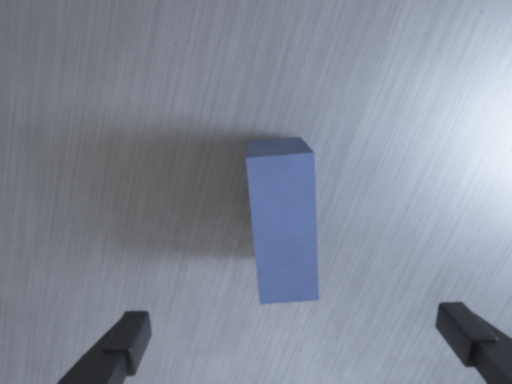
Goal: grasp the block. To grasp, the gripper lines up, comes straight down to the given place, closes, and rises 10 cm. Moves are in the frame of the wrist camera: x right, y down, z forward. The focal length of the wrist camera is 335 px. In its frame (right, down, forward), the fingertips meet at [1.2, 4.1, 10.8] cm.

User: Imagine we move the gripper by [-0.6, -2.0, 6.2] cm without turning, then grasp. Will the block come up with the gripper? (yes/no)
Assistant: yes

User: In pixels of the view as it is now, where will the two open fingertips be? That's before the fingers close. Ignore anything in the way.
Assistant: [176, 236] and [358, 230]
